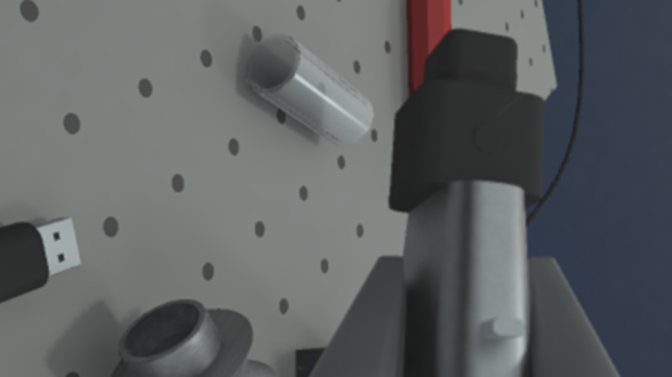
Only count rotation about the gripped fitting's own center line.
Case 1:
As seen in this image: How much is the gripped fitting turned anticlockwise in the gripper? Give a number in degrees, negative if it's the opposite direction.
-18
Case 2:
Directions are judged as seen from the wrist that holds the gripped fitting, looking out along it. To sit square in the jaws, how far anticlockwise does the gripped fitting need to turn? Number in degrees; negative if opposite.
18
